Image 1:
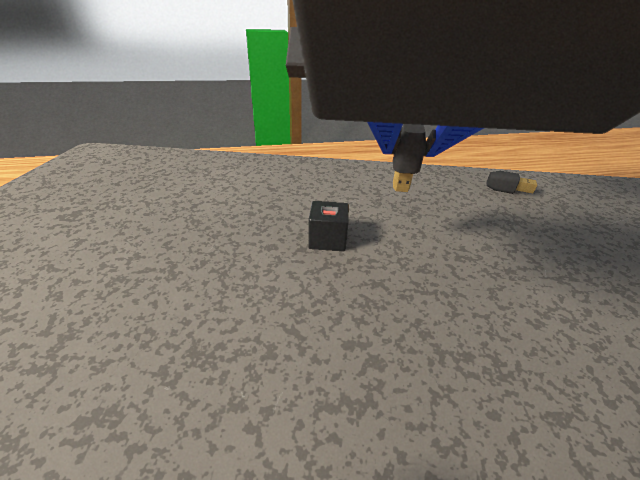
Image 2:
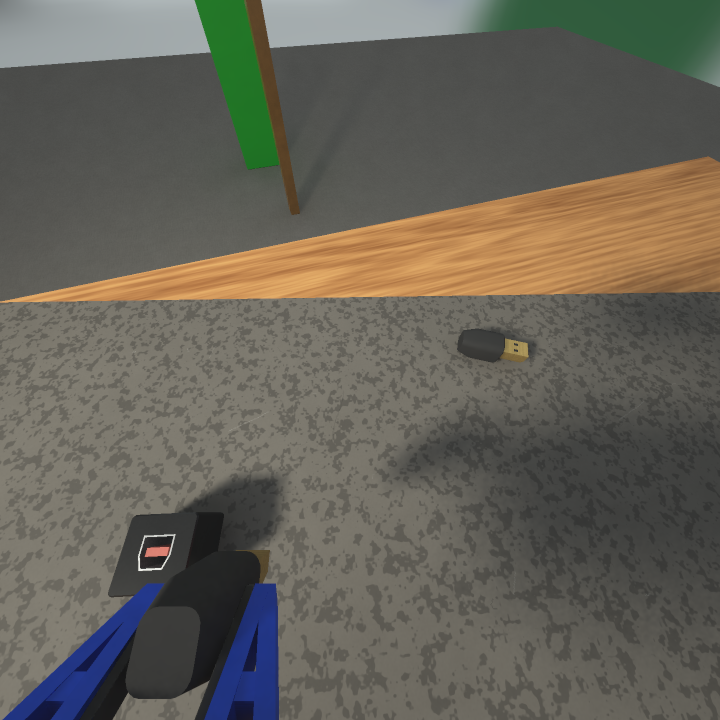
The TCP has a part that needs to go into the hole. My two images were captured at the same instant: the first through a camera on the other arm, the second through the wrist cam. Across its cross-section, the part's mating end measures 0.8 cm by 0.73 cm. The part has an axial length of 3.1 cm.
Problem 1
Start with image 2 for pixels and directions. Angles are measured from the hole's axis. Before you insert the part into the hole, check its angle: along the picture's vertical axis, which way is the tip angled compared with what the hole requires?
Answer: Up
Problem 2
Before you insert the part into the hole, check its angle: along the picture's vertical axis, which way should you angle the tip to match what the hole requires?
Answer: Down
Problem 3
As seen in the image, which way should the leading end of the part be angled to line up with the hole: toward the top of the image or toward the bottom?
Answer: bottom
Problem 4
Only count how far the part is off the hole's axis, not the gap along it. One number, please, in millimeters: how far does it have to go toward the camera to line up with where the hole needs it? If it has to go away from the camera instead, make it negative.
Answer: -32.9 mm
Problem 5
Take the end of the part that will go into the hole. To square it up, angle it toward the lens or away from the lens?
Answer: Away from the lens
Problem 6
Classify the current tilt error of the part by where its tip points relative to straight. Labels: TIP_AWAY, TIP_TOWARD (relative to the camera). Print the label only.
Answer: TIP_TOWARD
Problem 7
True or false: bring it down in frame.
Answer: False
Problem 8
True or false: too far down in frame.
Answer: True
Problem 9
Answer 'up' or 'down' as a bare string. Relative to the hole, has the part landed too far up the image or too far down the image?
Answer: down
